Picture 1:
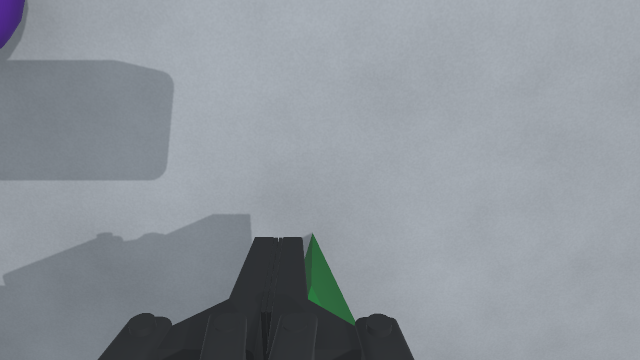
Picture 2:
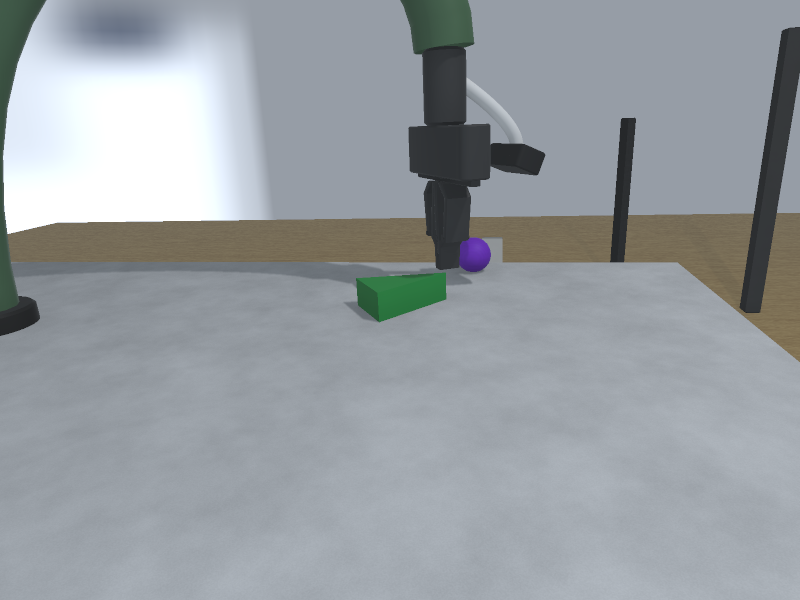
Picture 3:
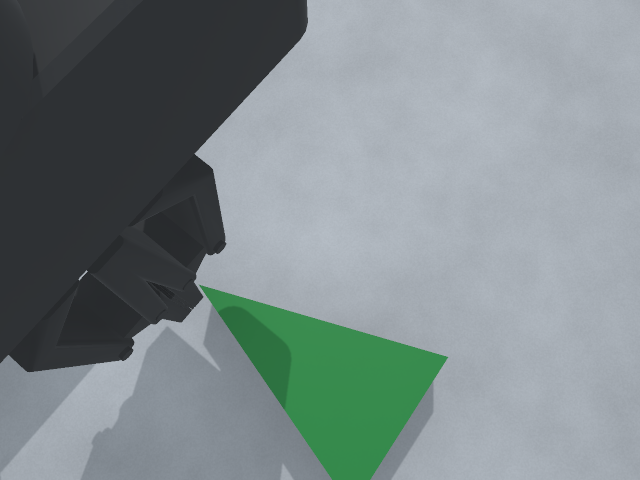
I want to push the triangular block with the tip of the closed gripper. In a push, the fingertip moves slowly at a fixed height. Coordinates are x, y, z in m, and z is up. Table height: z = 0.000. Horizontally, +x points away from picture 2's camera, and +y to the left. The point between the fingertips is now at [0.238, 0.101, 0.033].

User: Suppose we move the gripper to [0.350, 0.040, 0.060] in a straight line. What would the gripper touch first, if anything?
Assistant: Nothing
